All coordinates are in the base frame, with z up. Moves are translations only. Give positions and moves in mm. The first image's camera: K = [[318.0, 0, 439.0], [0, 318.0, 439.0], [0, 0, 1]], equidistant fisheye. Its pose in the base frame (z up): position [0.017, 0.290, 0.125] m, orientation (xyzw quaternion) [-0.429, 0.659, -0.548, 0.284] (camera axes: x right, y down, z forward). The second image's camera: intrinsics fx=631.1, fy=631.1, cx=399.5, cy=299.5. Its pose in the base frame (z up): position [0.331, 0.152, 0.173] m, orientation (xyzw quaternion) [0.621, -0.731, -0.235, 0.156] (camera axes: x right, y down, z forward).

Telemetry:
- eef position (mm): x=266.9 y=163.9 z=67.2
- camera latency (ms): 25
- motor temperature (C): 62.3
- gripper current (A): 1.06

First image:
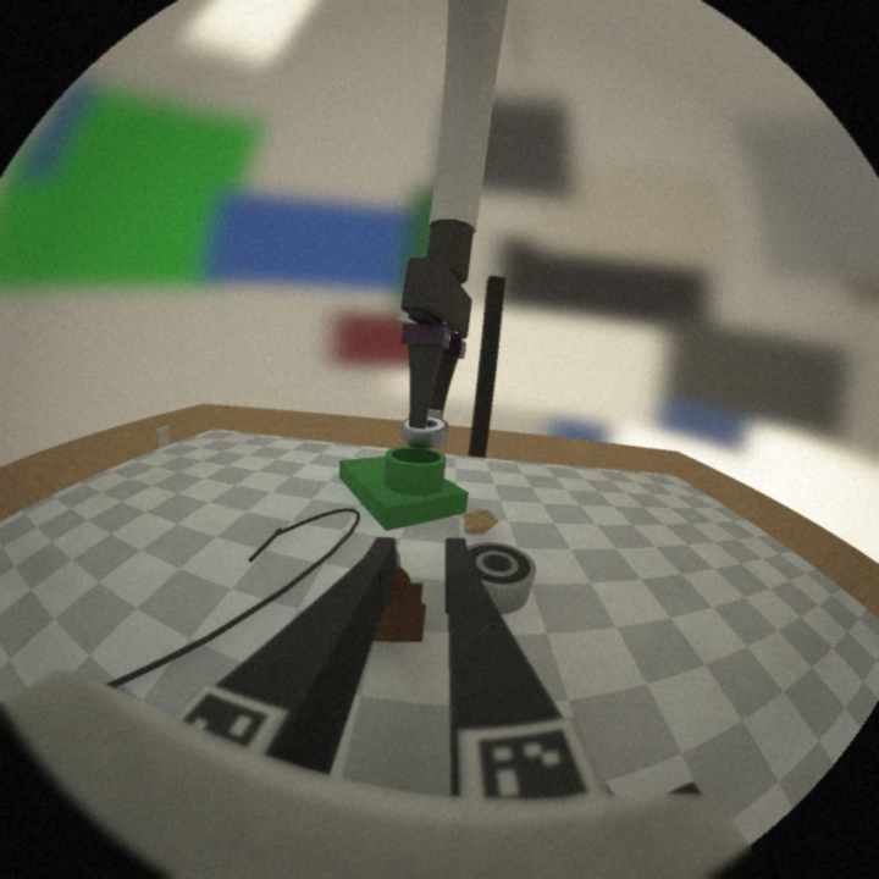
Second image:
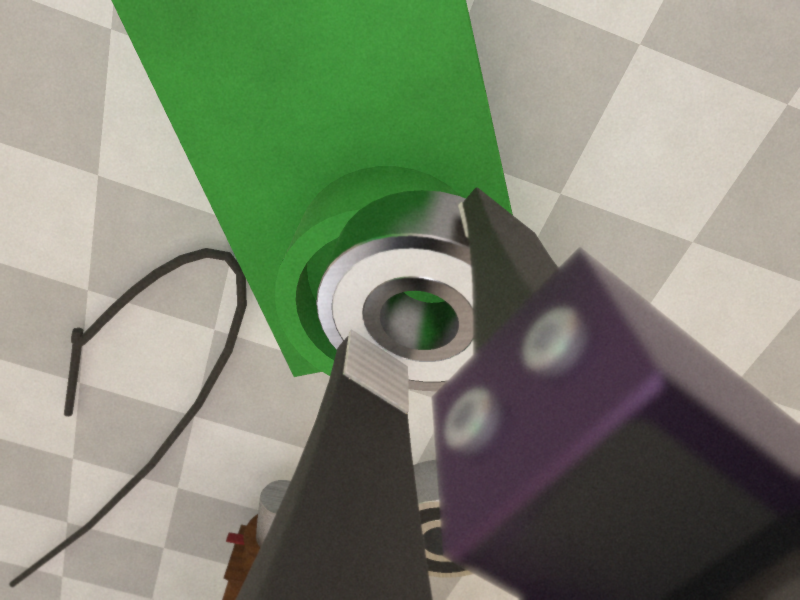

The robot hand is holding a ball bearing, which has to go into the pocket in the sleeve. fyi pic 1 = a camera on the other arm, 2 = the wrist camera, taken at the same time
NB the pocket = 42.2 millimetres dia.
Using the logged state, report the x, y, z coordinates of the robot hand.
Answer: x=266.9 y=163.9 z=67.2

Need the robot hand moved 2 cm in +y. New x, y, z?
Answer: x=266.9 y=183.9 z=67.2
